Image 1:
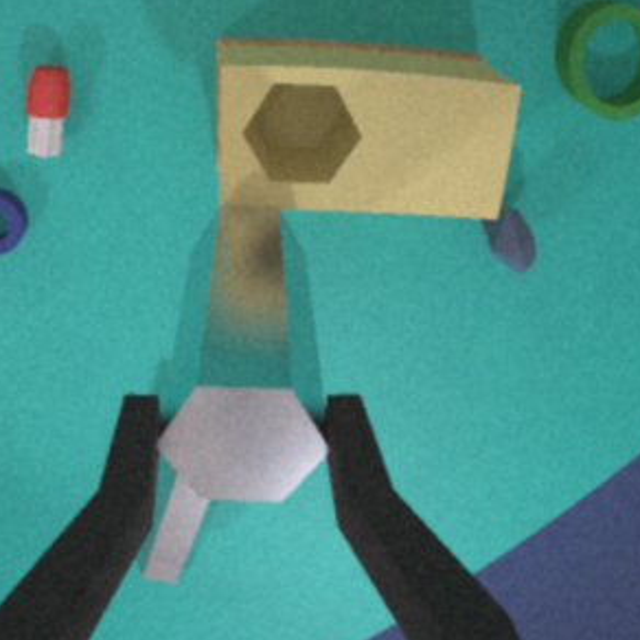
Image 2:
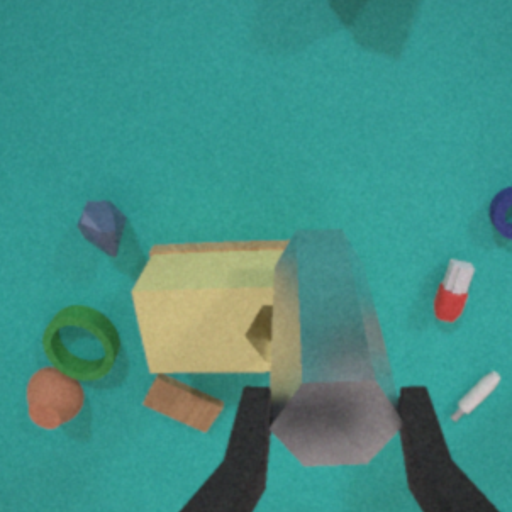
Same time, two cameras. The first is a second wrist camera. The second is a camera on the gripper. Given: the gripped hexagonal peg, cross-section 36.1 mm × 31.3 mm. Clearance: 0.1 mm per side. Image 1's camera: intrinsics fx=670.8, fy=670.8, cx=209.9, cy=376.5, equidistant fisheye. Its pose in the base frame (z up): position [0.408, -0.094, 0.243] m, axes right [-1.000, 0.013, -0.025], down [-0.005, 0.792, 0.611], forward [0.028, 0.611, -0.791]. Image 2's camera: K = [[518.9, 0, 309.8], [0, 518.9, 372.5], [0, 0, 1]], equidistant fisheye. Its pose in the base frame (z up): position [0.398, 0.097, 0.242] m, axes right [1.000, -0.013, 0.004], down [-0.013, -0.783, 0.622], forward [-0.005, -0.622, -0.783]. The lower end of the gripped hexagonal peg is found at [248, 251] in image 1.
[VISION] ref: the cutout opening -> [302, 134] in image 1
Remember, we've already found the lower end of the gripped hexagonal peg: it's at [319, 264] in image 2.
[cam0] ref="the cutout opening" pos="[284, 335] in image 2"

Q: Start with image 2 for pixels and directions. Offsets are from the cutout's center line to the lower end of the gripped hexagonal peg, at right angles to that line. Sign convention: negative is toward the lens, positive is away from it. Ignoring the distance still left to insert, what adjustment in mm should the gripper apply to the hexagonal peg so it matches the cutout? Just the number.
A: 38.2
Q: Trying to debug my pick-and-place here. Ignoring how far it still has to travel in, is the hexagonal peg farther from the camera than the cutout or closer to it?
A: Closer
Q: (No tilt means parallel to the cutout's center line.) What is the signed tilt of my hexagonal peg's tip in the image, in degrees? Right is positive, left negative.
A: -2°
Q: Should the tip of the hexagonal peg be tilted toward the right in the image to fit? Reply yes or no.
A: yes
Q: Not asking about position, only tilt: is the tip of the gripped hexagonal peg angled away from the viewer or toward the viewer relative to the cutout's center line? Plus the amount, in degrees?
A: 1° toward
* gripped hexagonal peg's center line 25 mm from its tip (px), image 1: [247, 289]
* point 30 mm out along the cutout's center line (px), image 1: [313, 168]
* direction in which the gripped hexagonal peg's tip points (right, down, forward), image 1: [0.06, -0.60, 0.80]
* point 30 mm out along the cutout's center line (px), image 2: [281, 376]
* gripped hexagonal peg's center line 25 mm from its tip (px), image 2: [322, 296]
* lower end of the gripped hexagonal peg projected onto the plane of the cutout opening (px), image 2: [318, 259]
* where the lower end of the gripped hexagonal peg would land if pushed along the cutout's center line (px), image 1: [248, 244]
